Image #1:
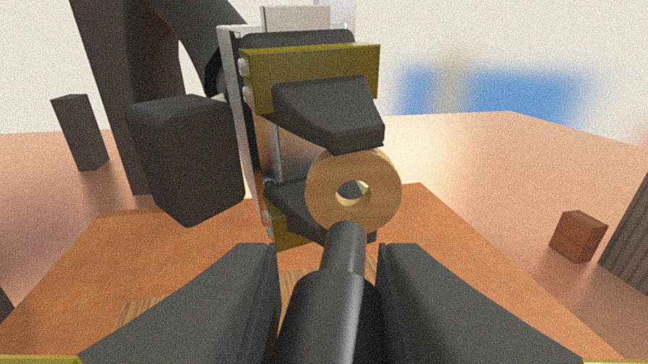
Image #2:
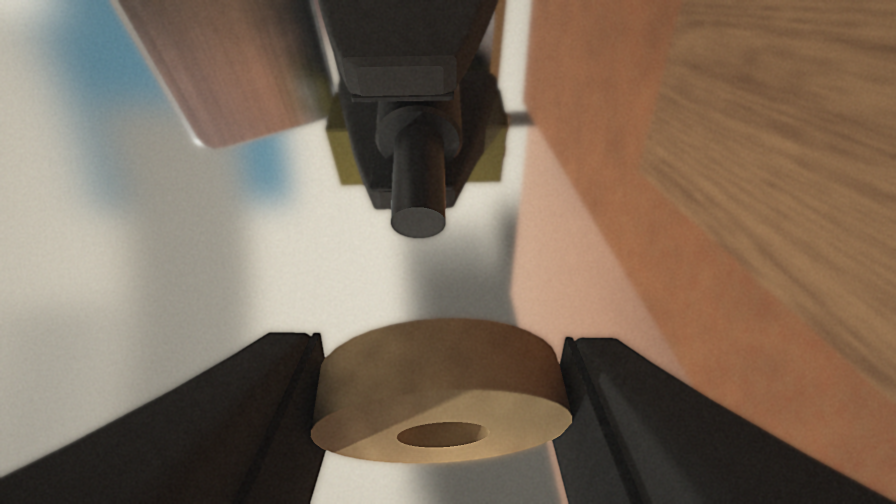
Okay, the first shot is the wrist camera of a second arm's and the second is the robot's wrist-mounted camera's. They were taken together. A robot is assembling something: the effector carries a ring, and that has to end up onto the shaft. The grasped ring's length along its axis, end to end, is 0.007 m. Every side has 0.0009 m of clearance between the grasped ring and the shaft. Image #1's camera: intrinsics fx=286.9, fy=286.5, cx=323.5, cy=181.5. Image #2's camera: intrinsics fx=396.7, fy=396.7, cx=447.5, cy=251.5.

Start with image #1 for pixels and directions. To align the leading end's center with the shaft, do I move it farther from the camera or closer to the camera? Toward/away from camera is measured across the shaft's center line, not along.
closer

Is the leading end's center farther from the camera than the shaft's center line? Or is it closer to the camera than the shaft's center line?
farther

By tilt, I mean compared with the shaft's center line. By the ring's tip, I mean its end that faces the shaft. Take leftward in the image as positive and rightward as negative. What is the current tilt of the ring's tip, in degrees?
-8°

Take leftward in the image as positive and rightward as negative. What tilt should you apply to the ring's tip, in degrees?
8°

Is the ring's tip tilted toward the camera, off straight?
Yes.

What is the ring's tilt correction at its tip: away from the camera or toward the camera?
The tip needs 2° away from the camera.

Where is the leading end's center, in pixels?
(353, 196)

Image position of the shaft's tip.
(346, 236)

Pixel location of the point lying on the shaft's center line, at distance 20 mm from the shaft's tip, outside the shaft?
(353, 190)

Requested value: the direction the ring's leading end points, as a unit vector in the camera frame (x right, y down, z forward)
[-0.01, 0.44, -0.90]

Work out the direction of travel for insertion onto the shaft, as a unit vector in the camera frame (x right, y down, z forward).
[-0.16, 0.46, -0.87]

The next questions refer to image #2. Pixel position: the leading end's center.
(440, 373)

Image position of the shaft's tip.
(418, 224)

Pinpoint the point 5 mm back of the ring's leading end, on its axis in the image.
(442, 417)

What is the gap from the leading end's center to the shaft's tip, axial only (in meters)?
0.0215 m

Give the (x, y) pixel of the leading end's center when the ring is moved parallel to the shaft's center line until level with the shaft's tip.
(437, 223)

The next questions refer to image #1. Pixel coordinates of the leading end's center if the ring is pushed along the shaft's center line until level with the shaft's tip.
(346, 247)
